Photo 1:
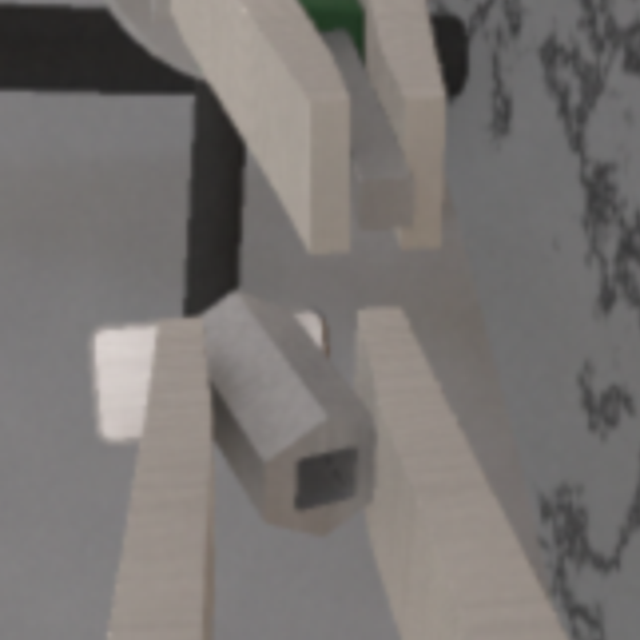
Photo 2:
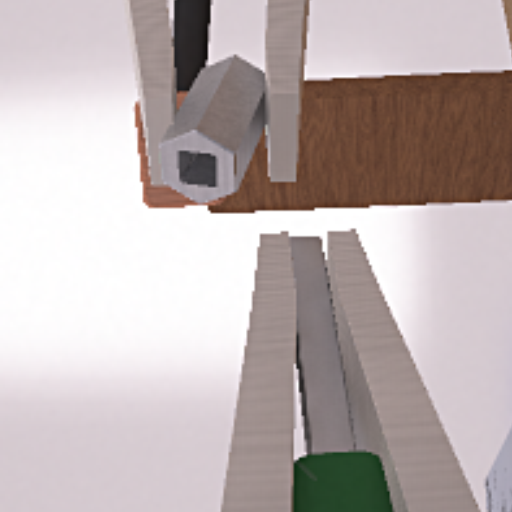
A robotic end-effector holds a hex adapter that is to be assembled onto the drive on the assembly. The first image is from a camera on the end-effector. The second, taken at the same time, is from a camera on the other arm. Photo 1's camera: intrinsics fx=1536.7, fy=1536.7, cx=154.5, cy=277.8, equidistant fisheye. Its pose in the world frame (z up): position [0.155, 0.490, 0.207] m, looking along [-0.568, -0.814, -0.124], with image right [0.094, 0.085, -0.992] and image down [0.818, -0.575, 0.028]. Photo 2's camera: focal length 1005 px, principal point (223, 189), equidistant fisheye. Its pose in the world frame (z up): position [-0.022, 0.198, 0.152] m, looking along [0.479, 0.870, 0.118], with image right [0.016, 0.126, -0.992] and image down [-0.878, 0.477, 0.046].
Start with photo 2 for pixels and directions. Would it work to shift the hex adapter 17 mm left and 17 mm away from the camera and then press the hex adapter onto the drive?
Not yet. That move goes the wrong way. Tilt the hex adapter's back end 16.2 deg left, pivoting on its leading end. Move the hex adapter 17 mm right and 17 mm away from the camera. Then slide it straight on.

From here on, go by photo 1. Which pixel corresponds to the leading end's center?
(234, 347)

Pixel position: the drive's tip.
(387, 204)

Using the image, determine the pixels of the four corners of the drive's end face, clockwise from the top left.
(359, 179), (415, 177), (413, 228), (359, 231)

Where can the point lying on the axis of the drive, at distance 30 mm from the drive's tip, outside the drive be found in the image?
(437, 336)

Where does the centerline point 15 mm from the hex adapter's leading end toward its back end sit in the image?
(283, 417)

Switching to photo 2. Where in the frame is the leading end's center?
(197, 168)

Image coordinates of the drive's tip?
(303, 250)

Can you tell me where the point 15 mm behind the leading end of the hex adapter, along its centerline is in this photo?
(220, 122)

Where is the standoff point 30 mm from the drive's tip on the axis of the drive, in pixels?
(290, 159)

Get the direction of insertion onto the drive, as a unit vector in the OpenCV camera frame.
[0.02, 0.55, -0.83]

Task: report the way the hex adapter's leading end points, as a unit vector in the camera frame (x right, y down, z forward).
[-0.25, 0.57, -0.78]

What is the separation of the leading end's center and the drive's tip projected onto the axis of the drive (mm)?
3

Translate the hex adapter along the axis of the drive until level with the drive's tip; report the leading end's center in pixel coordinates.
(197, 177)

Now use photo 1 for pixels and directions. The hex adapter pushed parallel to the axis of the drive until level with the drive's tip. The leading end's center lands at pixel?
(233, 335)

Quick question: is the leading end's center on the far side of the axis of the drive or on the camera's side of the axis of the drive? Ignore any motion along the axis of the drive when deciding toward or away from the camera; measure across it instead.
Far side

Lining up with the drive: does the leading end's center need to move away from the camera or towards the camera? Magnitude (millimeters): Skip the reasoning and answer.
12 mm towards

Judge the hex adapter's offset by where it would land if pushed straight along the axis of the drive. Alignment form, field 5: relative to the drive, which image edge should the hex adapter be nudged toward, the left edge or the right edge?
Right edge
